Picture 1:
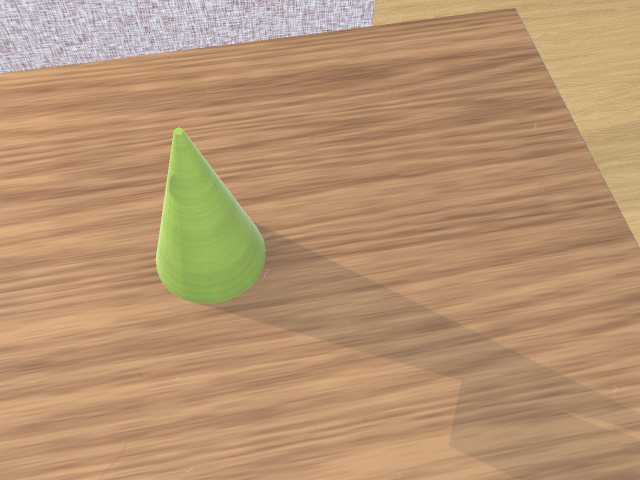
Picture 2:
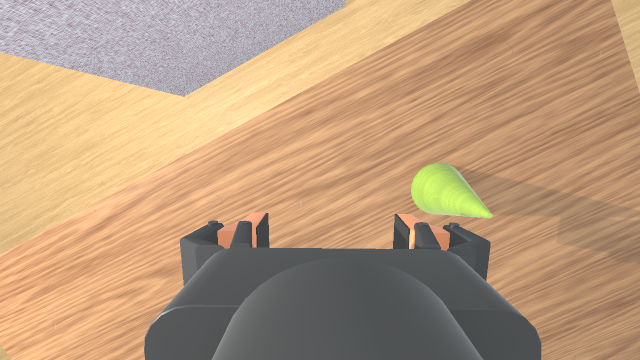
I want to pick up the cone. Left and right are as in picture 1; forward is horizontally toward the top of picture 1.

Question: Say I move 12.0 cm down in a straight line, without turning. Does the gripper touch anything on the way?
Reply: No.
